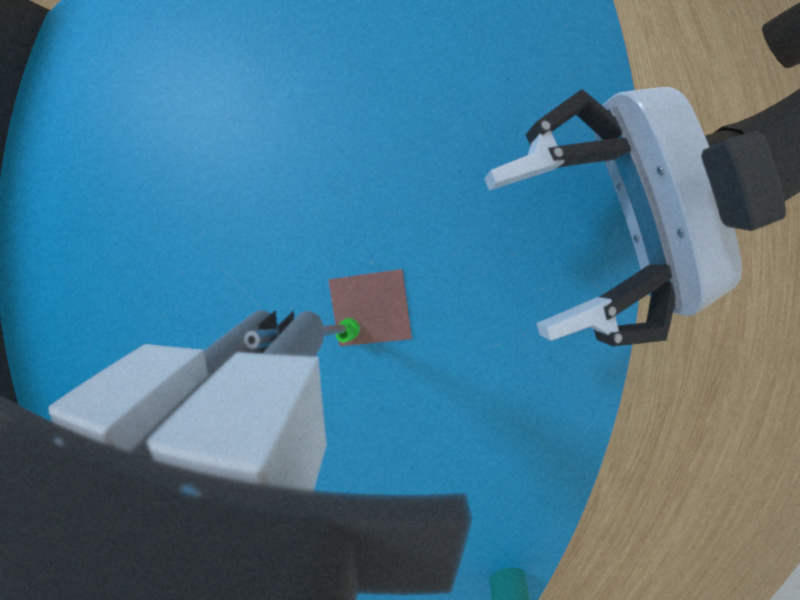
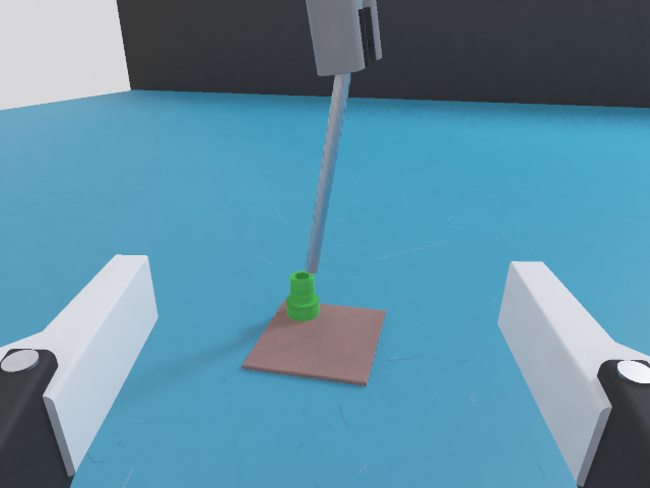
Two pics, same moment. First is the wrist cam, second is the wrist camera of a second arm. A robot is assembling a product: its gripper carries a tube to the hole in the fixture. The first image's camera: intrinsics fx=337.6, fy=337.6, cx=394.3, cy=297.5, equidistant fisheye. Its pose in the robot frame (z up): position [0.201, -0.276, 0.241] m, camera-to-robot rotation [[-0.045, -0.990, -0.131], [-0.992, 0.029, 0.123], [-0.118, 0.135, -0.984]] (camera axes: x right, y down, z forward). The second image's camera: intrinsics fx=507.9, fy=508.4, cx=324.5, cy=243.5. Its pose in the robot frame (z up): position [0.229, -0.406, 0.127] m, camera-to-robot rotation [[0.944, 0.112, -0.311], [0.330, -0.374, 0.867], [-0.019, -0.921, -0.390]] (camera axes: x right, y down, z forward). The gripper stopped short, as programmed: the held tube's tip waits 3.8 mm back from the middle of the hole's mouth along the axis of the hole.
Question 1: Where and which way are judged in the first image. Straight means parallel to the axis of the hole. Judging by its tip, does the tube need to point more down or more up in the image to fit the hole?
up
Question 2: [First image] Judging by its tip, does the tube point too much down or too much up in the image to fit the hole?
down
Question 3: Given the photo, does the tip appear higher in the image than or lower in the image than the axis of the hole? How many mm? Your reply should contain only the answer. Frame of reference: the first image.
Higher, 5.0 mm
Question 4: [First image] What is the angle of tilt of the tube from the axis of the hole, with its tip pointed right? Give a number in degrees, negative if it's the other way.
-1.0
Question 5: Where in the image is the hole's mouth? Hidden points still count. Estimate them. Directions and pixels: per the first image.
[342, 334]
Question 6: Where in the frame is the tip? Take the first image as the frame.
[341, 328]
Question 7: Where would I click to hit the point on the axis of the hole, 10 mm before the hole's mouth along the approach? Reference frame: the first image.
[338, 338]
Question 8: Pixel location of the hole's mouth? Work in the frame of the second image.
[301, 275]
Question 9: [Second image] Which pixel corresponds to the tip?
[311, 270]
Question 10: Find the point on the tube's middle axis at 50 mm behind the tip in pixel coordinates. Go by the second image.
[328, 166]
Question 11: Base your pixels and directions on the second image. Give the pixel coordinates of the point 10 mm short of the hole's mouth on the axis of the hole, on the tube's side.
[300, 256]
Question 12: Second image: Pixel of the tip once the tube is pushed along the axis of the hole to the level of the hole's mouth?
[311, 277]
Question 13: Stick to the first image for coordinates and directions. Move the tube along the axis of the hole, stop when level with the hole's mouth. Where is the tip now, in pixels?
[343, 327]
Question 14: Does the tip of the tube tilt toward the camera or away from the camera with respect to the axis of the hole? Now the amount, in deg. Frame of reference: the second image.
Away, 5.6 degrees
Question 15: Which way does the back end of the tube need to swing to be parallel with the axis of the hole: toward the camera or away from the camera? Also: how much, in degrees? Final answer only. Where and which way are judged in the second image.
Away, 5.6 degrees
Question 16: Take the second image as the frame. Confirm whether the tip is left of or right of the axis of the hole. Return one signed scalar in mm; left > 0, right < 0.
-4.5
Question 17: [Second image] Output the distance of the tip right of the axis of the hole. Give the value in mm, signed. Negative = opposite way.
+4.5
